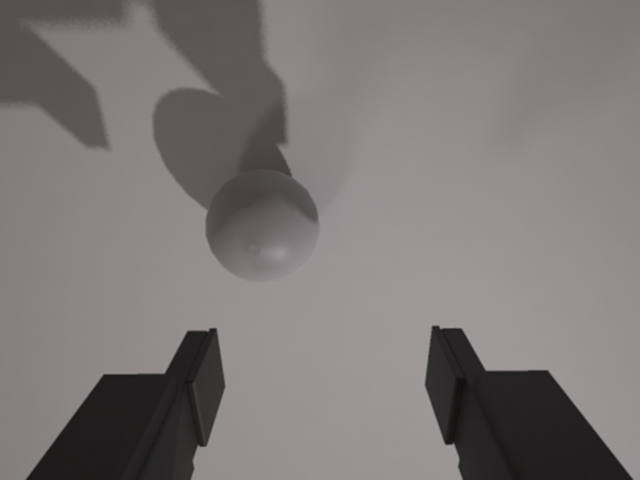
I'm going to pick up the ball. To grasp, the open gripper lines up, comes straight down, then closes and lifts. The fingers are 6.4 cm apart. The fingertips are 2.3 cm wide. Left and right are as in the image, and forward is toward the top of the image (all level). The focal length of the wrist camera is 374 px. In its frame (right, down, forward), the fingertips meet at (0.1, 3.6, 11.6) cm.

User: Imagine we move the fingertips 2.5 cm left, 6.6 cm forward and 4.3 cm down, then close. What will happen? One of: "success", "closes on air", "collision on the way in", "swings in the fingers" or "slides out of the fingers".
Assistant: closes on air

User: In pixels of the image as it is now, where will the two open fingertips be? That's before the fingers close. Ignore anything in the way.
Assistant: (159, 123) and (343, 121)

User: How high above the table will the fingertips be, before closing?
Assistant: 2.7 cm

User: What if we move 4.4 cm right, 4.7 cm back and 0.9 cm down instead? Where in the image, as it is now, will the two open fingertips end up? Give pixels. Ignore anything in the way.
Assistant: (355, 439) and (523, 438)

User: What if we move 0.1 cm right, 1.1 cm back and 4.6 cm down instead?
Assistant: (251, 305) and (398, 303)

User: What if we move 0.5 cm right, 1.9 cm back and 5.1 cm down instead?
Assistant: (264, 314) and (404, 313)

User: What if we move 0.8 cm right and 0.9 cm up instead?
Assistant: (240, 379) and (463, 377)
